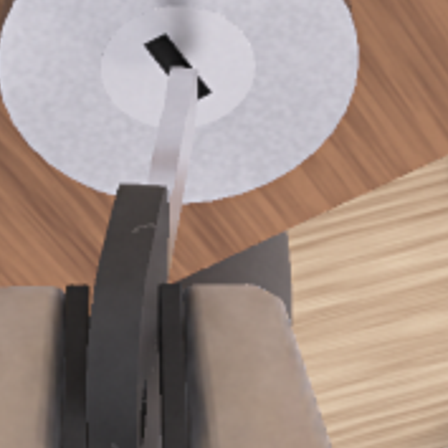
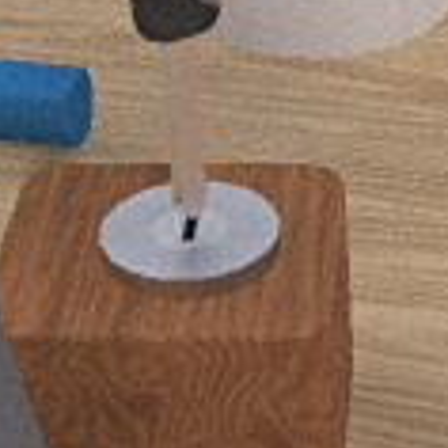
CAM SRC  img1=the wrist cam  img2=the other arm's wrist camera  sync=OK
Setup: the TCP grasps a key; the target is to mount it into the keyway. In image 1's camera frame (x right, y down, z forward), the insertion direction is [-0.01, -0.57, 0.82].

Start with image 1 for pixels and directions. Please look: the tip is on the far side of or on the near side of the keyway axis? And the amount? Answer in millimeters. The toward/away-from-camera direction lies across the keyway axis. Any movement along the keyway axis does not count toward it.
0.6 mm to the near side
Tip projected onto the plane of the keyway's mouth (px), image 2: [194, 228]
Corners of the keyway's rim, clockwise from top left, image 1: [142, 44], [165, 32], [212, 92], [190, 103]
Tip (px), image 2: [193, 215]
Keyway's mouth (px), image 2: [189, 228]
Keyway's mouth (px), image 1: [177, 68]
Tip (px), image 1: [186, 81]
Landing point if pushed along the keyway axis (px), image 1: [185, 63]

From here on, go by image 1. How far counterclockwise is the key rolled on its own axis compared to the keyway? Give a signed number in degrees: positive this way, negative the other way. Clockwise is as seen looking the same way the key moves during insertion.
-32

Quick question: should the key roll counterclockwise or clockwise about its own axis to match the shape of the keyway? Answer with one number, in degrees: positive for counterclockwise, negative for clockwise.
32

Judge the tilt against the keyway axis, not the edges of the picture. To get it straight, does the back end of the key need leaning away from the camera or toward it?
Away from the camera

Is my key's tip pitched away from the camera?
Yes.
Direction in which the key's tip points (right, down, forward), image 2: [0.00, 0.87, 0.50]
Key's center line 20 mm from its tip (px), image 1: [162, 197]
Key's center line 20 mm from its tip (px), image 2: [184, 102]
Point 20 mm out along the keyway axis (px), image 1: [186, 224]

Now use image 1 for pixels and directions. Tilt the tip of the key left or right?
Left

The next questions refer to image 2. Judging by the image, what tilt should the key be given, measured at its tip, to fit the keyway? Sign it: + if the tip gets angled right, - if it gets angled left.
3°

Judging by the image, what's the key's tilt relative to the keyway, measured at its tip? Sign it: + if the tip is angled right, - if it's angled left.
-3°
